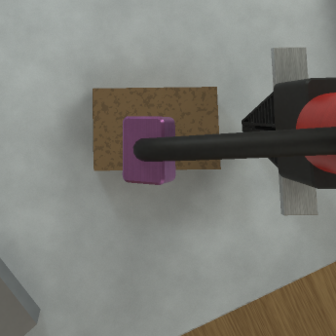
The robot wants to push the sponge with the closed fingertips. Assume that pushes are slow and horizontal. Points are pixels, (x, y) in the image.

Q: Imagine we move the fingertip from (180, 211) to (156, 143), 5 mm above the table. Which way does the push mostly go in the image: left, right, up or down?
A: up

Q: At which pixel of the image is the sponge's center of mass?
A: (153, 127)

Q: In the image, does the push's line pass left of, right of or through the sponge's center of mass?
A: Through it

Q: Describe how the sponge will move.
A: It slides along with almost no turn.
